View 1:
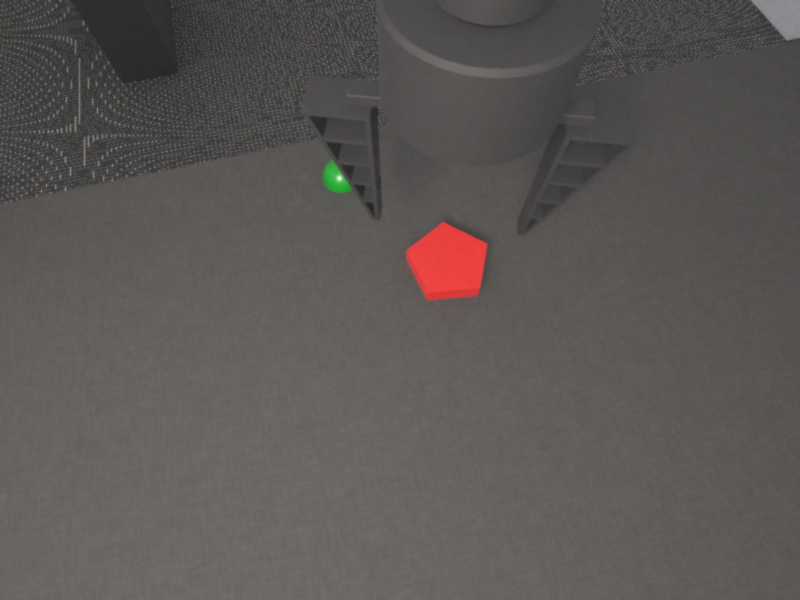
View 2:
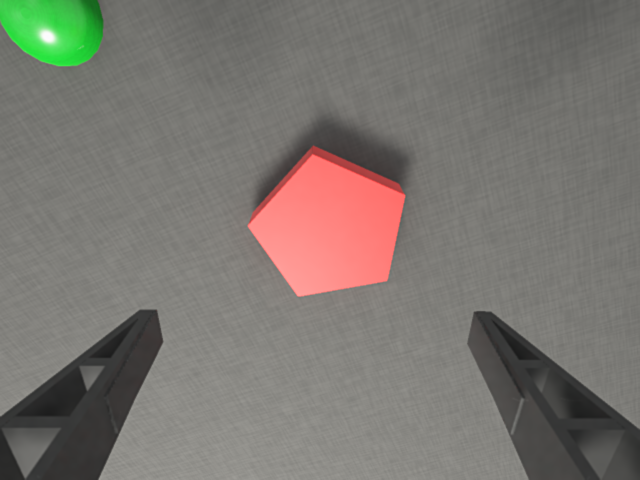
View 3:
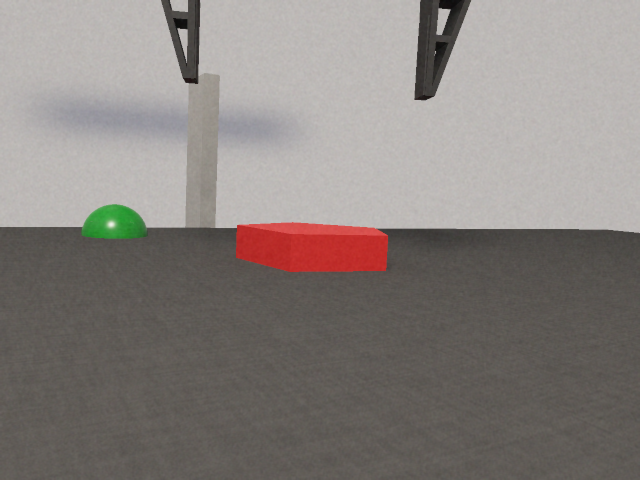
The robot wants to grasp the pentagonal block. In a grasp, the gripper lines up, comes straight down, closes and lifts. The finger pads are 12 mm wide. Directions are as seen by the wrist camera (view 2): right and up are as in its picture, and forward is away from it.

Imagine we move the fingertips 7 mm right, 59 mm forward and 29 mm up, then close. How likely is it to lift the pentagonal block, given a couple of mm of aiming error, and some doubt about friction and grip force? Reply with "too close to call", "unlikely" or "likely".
likely
